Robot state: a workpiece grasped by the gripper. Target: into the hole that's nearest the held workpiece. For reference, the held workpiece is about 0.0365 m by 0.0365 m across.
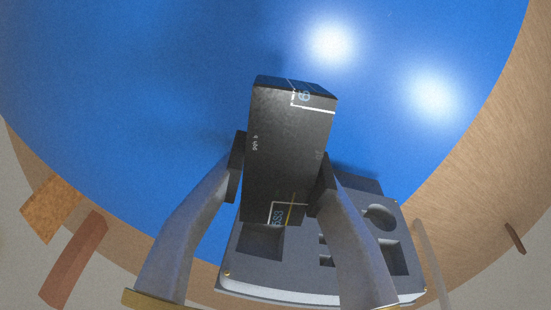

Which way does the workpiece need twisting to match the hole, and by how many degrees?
Clockwise, 7°
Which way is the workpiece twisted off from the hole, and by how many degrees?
Counterclockwise, 7°
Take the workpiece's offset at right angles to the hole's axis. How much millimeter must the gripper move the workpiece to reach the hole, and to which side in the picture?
3 mm to the right
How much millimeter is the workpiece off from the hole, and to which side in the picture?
3 mm to the left
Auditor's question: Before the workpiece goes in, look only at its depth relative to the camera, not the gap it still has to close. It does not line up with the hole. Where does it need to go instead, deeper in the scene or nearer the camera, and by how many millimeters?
Deeper in the scene, 3 mm
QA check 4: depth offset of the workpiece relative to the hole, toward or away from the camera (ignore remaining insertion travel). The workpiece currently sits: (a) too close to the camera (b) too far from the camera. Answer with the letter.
a
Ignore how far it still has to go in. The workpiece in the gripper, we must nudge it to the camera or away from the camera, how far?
Away from the camera, 3 mm.
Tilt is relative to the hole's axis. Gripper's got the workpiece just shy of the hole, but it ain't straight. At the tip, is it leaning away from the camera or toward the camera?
Toward
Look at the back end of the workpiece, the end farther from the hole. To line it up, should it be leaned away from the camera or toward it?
Toward it
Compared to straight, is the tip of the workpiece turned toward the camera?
Yes
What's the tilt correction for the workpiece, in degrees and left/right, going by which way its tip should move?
6° left
